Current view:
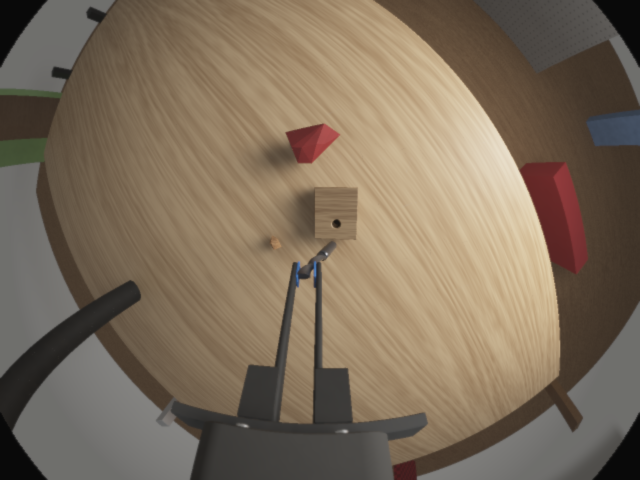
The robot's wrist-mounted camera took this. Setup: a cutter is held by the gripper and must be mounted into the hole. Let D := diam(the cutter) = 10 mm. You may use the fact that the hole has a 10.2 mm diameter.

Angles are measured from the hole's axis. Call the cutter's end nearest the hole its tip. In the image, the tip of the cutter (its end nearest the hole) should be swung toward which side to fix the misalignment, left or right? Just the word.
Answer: left

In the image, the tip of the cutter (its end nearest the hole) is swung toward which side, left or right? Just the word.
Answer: right

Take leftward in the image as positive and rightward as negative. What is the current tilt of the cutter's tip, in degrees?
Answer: -7°

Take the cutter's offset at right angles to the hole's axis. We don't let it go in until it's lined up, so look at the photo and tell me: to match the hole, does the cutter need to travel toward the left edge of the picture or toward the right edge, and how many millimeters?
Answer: Toward the right edge, 2.2 mm

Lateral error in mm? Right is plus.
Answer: -2.2 mm

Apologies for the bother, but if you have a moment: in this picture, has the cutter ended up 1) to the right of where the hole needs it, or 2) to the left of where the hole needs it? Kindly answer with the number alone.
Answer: 2

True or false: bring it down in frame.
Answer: False

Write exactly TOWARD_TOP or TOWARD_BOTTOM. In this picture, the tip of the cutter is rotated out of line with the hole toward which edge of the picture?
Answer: TOWARD_BOTTOM

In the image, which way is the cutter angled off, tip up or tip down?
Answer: Tip down
